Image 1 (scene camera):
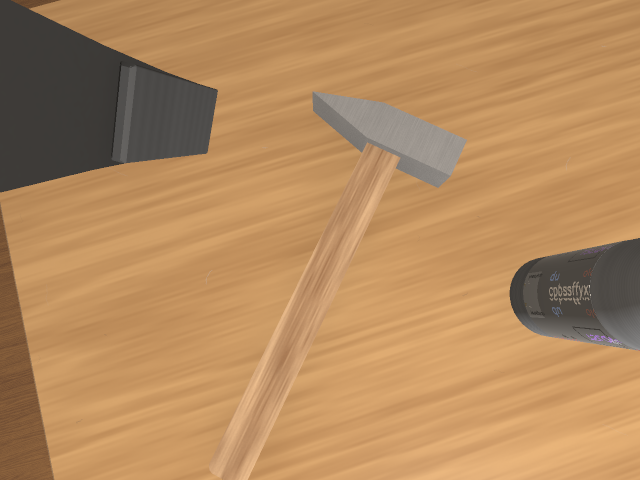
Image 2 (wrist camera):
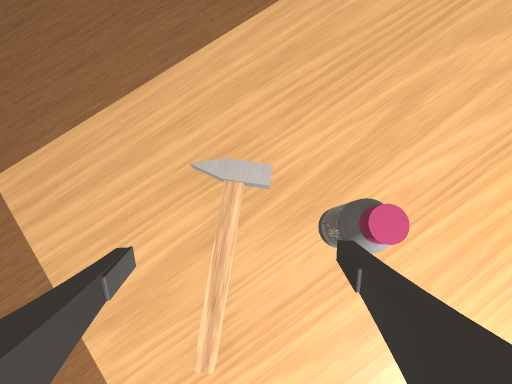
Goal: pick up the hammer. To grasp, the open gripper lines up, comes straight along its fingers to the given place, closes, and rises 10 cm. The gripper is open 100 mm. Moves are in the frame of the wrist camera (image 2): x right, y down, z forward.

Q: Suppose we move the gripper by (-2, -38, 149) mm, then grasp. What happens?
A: It's held firmly, and lifts cleanly.
